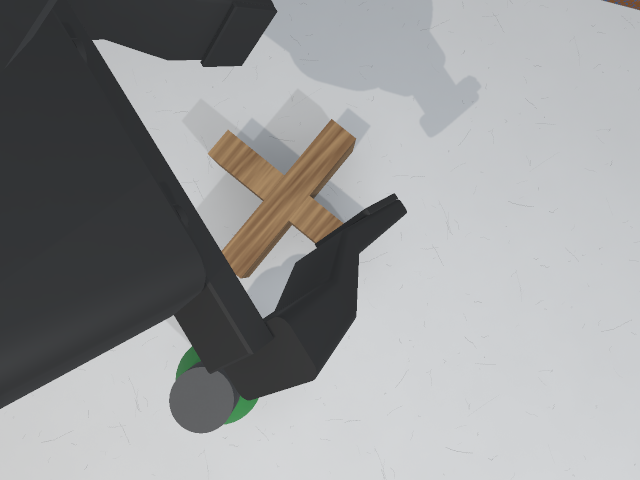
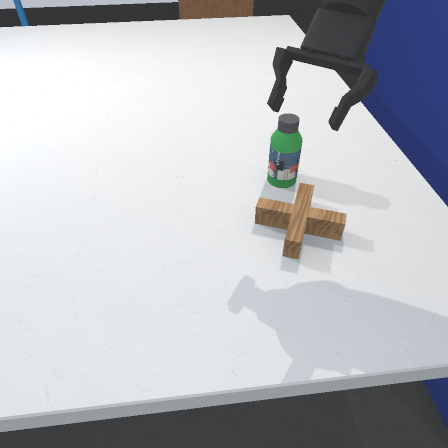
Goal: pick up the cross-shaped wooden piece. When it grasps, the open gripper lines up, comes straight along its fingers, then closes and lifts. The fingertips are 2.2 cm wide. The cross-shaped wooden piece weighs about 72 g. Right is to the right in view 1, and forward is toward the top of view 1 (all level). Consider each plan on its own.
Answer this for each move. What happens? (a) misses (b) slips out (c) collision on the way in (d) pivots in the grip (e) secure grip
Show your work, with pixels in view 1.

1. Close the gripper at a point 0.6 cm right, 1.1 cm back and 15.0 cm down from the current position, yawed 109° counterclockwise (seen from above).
Open fingertips: [298, 254] and [356, 182]
Their height above the table: 1.2 cm
Way in: clear.
The fingers overlap it by 3.3 cm from their tips.
Width at the pads: 2.1 cm
Once gripped, the pads press on it head-on.
Weight: about 72 g
Center of mass: [288, 201]
The pads can hold that.
Answer: e

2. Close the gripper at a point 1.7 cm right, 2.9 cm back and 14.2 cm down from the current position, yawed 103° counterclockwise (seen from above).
Open fingertips: [311, 279] and [377, 211]
Their height above the table: 2.0 cm
Way in: clear.
The fingers overlap it by 1.4 cm from their tips.
Width at the pads: 2.1 cm
Once gripped, the pads press on it head-on.
Weight: about 72 g
Center of mass: [288, 201]
The pads can hold that.
Answer: e

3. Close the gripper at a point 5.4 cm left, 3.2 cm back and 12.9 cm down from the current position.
Open fingertips: [202, 207] and [254, 292]
Their height above the table: 3.3 cm
Way in: a finger hits the bottle at [197, 342].
Answer: c

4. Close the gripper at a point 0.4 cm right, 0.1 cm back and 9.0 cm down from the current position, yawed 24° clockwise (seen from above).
Open fingertips: [314, 128] and [332, 244]
Their height above the table: 7.1 cm
Way in: clear.
Between the pads: nothing. They close 4.8 cm to the side of it.
Answer: a

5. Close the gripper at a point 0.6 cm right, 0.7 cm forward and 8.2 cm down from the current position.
Open fingertips: [295, 116] and [360, 218]
Their height above the table: 8.0 cm
Way in: clear.
Between the pads: nothing. They close 6.1 cm to the side of it.
Answer: a
